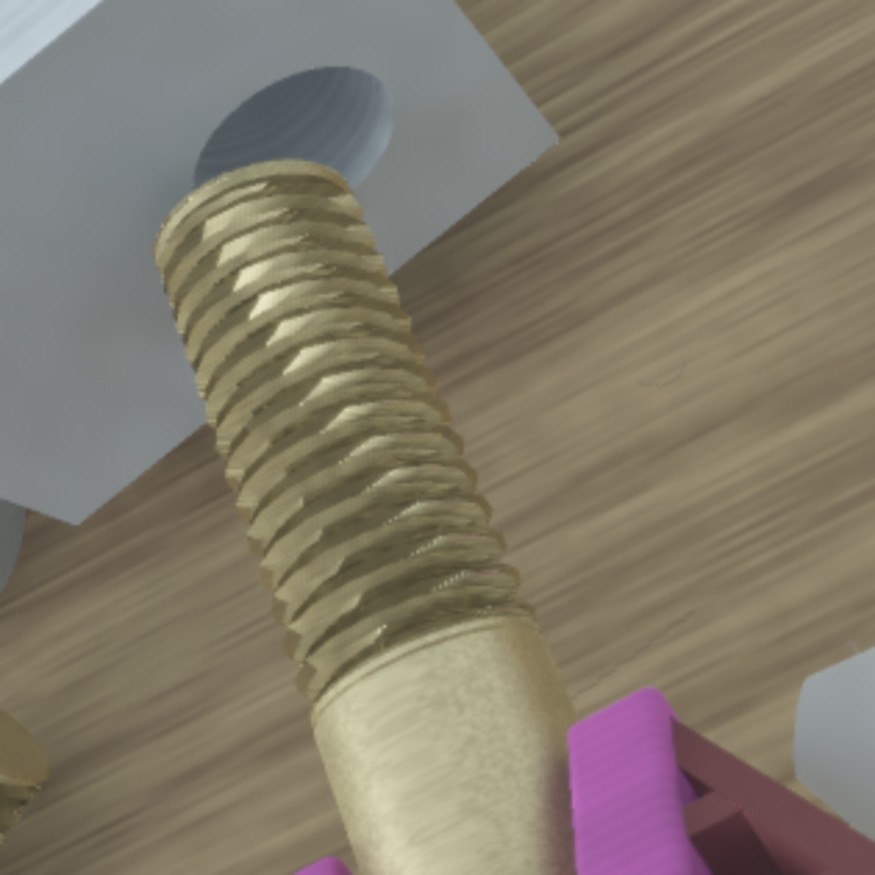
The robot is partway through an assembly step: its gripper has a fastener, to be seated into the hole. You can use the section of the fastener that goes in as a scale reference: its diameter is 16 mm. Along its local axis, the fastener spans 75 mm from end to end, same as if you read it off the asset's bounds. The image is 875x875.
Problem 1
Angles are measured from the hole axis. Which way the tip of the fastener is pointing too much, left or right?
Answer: It points too much to the right.
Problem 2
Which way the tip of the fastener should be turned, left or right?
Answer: It should be turned to the left.
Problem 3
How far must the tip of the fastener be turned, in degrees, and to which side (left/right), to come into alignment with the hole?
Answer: 9 degrees, left
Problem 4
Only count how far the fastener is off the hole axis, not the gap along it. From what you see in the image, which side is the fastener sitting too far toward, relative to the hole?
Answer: The left
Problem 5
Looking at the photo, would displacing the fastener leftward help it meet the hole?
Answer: No
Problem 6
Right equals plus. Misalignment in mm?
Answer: -6 mm
